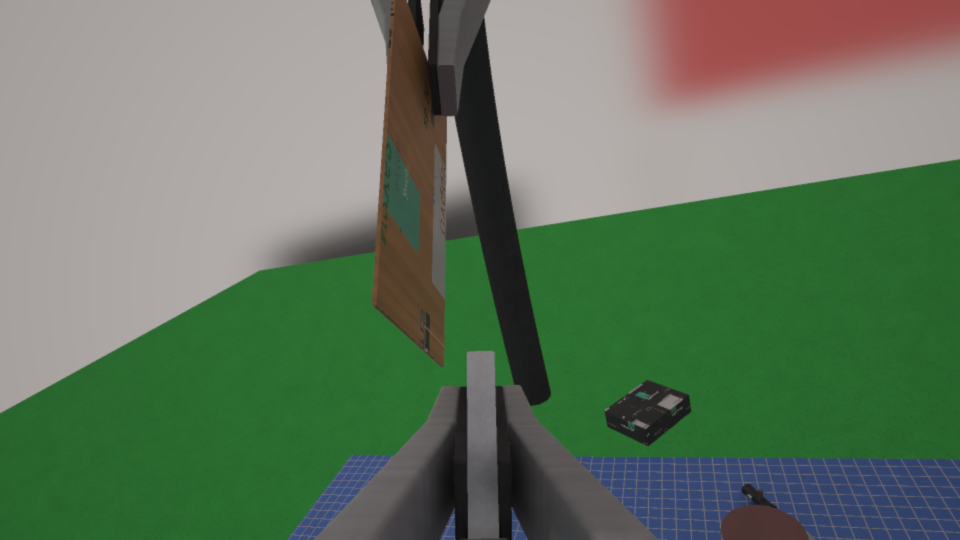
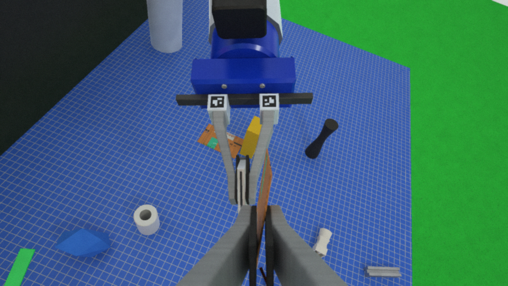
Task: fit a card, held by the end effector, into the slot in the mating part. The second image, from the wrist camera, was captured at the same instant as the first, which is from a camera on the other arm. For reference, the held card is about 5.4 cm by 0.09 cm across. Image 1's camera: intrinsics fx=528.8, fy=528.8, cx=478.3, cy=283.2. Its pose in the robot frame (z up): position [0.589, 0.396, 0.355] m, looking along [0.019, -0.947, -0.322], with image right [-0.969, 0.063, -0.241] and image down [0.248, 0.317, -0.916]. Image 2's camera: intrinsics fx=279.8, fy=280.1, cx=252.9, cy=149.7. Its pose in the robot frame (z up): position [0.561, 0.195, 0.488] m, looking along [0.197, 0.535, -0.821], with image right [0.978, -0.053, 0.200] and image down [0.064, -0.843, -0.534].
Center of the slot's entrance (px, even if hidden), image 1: (481, 381)
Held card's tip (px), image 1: (415, 342)
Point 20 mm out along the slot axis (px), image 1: (479, 308)
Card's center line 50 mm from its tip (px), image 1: (421, 159)
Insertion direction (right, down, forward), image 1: [0.01, 0.92, -0.39]
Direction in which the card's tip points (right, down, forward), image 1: [0.01, 0.93, -0.36]
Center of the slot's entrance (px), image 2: (241, 206)
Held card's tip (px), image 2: (261, 184)
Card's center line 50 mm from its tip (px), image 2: (261, 207)
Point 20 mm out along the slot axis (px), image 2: (239, 216)
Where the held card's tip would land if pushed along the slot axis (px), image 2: (261, 182)
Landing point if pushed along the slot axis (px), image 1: (414, 364)

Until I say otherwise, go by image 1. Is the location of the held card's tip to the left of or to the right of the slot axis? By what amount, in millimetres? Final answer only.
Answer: Left, 16 mm

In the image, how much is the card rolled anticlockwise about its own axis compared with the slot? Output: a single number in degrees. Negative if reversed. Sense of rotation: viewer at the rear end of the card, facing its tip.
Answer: -9.4

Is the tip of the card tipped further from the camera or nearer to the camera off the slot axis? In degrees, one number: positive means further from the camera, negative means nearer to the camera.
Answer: 1.4

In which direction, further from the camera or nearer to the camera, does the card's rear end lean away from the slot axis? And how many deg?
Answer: Nearer, 1.4°

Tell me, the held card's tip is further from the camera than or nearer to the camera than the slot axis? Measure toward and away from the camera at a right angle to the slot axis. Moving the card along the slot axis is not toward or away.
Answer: Nearer

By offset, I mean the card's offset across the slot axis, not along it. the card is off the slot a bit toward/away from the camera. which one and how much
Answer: toward, 18 mm

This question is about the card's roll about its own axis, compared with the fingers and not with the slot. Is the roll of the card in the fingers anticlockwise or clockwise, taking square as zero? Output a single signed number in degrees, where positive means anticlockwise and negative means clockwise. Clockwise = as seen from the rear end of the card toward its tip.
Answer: -9.4
